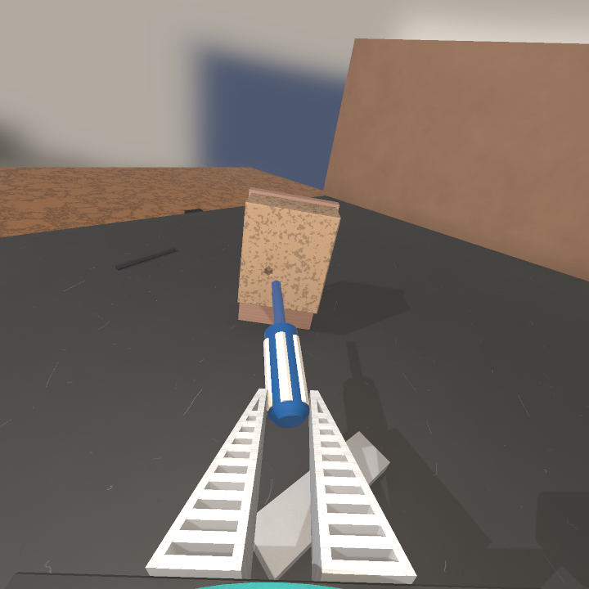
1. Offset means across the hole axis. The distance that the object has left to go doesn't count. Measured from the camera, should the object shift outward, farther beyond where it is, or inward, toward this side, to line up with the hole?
Outward
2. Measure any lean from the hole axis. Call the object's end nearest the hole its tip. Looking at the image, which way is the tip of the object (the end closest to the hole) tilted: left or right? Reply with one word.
left
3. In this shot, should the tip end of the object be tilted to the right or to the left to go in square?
It should be tilted to the right.
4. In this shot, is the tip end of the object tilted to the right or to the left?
It's tilted to the left.
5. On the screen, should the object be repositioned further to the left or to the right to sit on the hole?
It should be repositioned further to the left.
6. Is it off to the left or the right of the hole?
right
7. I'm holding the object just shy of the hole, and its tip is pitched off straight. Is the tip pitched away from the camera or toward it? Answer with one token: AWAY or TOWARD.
TOWARD
